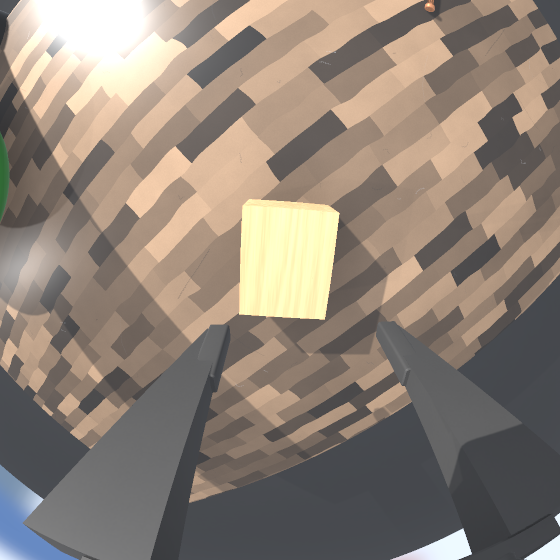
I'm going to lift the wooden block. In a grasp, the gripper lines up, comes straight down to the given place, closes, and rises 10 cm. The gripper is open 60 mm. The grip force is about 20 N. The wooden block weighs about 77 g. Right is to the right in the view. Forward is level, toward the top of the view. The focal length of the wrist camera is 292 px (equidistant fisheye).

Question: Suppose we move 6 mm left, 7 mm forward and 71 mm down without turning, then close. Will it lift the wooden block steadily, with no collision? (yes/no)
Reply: yes

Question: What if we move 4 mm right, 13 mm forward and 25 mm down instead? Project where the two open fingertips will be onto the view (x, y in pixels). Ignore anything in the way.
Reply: (244, 280) and (371, 279)

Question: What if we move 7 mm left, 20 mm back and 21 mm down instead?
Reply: (226, 344) and (346, 343)

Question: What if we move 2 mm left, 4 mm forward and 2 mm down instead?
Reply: (226, 322) and (372, 320)

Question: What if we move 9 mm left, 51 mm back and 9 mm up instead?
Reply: (219, 430) and (344, 429)
